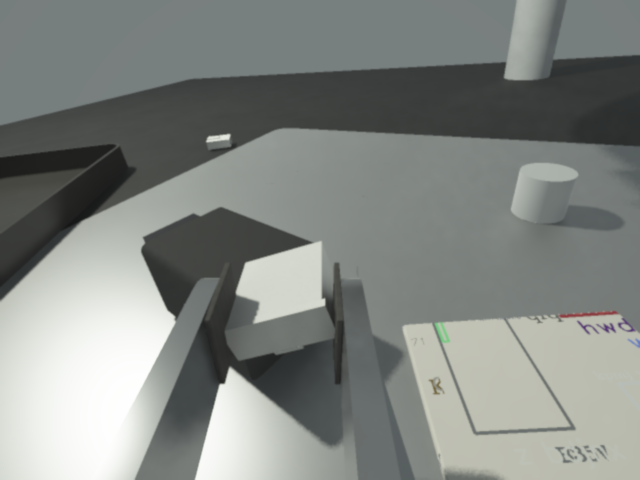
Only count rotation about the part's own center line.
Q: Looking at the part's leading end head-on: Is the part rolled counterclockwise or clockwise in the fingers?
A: clockwise
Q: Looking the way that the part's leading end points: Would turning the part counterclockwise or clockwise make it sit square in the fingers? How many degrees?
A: clockwise, 19°
